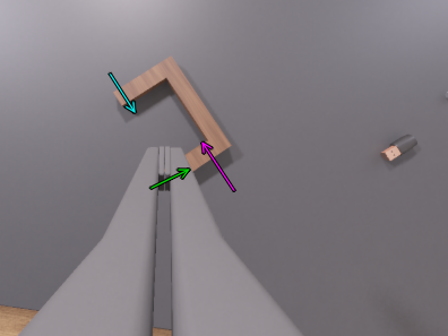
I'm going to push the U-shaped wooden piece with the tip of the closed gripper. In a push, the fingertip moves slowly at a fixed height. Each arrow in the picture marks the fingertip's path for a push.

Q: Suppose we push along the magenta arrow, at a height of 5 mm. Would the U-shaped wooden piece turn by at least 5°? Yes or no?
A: No
